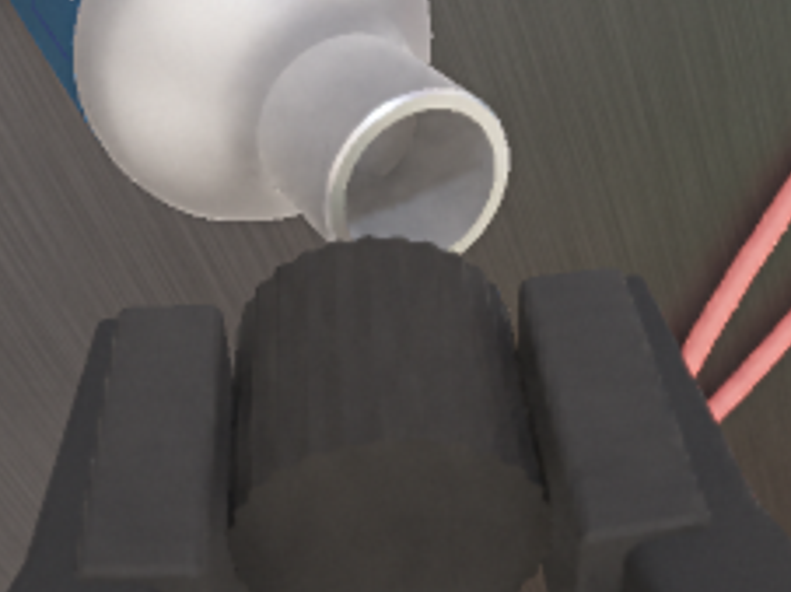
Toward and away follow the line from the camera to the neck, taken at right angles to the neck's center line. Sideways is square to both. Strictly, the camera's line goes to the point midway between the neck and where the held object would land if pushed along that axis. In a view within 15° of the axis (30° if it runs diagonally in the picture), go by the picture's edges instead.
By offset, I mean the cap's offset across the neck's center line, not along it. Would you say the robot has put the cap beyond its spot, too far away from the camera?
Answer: Yes

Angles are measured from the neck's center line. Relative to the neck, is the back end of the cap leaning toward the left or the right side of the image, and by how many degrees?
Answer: Toward the left side, 23 degrees

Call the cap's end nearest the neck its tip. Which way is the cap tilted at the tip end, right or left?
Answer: Right

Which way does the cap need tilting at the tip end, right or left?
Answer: Left

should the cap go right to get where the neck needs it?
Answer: yes

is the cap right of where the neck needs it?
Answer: no

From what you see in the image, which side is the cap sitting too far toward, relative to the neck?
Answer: The left
